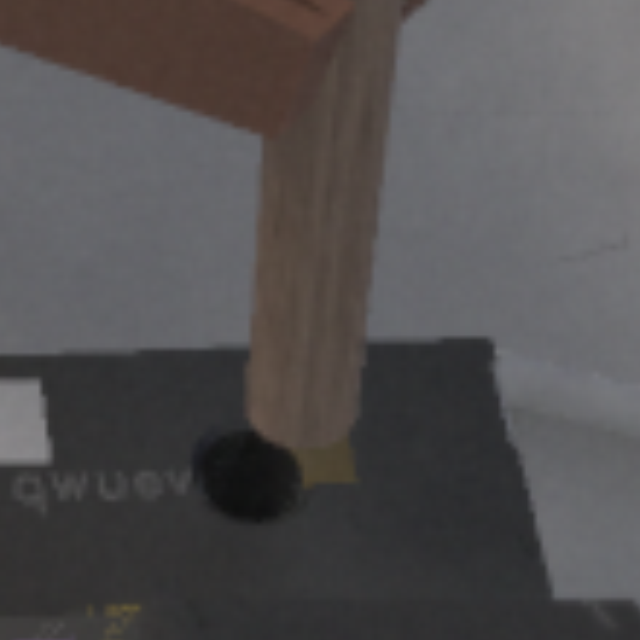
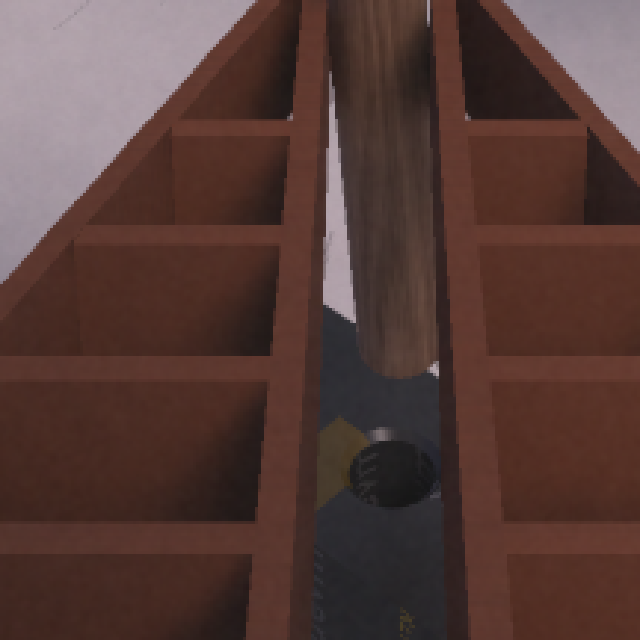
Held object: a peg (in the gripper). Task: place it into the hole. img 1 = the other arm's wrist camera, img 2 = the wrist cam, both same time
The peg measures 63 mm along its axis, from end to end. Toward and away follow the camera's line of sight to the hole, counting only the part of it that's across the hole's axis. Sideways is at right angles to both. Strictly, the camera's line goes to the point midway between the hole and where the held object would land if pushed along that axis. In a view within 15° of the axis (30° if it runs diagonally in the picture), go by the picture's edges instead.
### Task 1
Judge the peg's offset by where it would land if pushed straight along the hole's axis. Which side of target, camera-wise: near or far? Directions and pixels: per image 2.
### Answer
Far.
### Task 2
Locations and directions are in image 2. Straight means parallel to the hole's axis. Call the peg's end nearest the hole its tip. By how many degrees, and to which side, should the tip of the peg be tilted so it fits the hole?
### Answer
3° to the left
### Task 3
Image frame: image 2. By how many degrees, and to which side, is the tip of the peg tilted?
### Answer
3° to the right
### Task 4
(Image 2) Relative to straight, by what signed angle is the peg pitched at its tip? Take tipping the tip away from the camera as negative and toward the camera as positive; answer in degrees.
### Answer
-14°
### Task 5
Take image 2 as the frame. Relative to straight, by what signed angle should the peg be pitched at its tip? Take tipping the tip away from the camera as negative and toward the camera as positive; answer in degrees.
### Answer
+14°
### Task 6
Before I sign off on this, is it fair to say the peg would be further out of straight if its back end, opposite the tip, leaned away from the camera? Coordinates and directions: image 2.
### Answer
No
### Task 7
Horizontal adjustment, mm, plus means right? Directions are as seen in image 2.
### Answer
-0.7 mm
